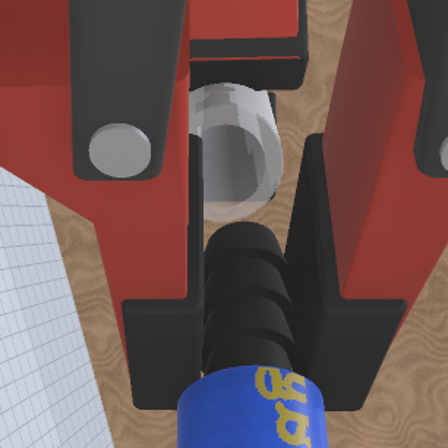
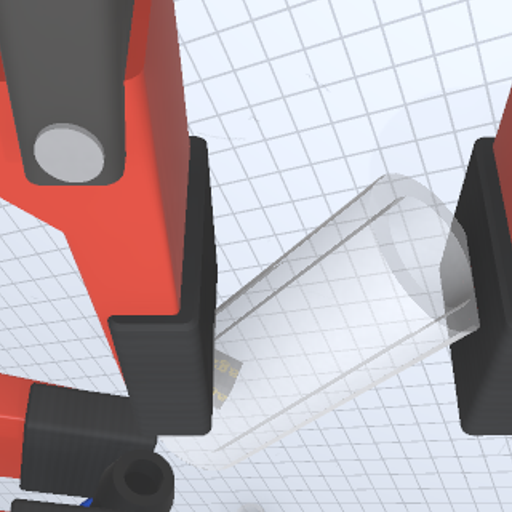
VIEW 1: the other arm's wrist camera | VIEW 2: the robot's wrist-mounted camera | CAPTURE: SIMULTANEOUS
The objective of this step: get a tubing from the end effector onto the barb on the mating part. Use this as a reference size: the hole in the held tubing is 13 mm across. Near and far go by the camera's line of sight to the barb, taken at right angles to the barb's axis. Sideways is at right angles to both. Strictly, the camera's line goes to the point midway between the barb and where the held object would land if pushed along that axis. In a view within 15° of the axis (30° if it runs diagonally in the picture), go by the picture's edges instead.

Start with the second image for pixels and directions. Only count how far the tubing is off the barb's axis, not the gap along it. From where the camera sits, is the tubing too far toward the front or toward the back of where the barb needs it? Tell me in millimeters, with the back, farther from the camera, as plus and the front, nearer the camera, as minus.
+2.9 mm
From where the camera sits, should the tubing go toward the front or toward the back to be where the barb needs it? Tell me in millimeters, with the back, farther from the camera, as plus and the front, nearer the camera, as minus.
-2.9 mm
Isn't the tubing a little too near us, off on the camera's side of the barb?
No
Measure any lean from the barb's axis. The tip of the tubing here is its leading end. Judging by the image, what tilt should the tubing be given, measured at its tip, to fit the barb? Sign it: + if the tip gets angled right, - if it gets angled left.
19°
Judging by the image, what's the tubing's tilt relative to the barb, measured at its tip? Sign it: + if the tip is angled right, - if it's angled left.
-19°
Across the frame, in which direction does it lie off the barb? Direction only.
right
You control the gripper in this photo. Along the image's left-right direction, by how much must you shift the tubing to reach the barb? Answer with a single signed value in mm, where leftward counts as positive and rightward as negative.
+2.5 mm
